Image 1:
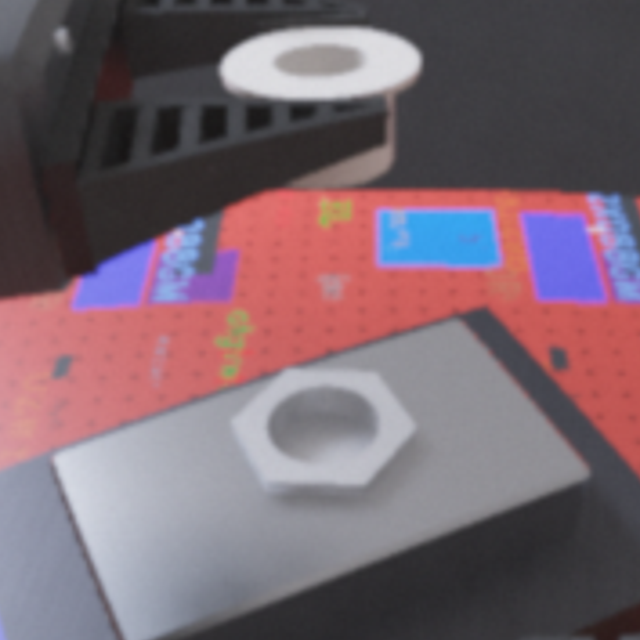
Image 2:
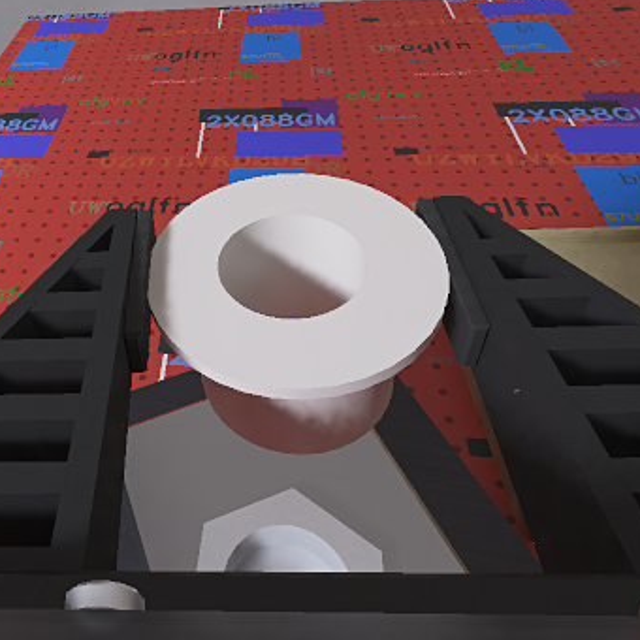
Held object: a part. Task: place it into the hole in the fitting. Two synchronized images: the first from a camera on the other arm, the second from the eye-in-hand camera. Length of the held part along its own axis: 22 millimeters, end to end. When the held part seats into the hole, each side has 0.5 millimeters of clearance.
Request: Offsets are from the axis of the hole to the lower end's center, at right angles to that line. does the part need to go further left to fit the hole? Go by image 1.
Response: yes
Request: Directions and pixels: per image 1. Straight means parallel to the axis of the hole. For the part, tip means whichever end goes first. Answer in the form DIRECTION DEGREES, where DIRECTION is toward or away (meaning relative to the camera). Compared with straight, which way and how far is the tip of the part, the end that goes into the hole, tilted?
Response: toward 2.5
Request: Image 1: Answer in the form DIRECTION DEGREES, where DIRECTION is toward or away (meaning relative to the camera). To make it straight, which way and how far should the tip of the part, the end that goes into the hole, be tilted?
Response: away 2.5
